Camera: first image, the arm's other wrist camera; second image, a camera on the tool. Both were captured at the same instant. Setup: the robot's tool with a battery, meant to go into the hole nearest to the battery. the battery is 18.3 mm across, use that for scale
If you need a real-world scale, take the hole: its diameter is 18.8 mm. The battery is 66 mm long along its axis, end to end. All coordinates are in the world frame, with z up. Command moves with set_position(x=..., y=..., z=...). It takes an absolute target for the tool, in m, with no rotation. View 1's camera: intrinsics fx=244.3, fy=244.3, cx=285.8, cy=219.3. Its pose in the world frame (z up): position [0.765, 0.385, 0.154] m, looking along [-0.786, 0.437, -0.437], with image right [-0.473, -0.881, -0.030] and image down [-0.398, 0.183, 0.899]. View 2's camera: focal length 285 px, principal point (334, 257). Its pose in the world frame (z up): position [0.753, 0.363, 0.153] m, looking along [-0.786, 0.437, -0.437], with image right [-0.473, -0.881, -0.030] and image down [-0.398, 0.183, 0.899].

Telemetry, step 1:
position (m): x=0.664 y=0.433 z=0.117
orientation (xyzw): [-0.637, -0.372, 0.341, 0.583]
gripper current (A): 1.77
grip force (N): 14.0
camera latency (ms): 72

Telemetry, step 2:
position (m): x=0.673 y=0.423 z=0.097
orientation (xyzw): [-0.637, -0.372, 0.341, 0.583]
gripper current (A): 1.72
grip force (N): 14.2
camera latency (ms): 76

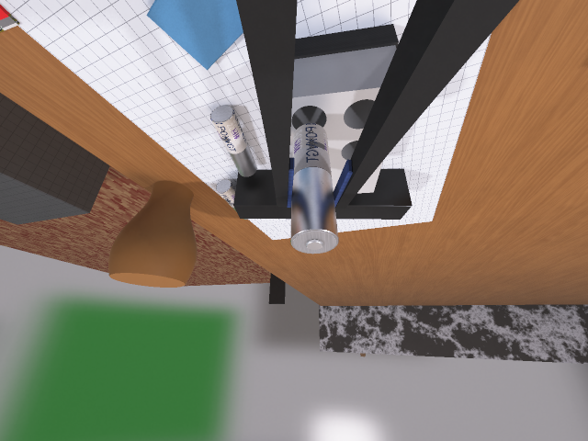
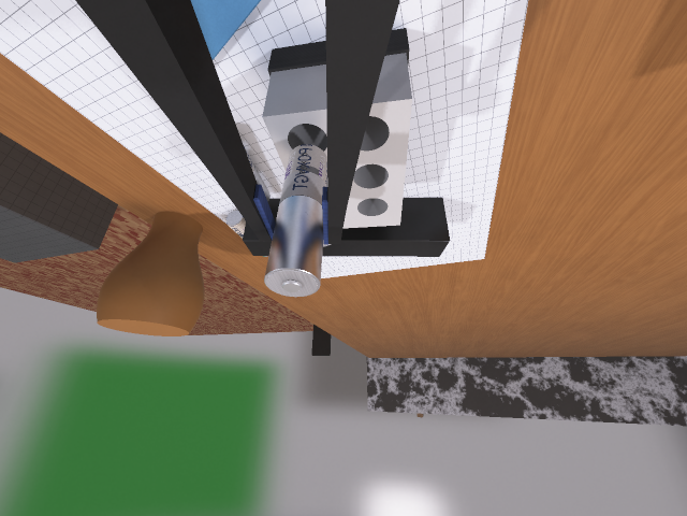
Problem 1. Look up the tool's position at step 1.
x=0.664 y=0.433 z=0.117
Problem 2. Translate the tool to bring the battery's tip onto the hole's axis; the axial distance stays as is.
set_position(x=0.676, y=0.422, z=0.097)
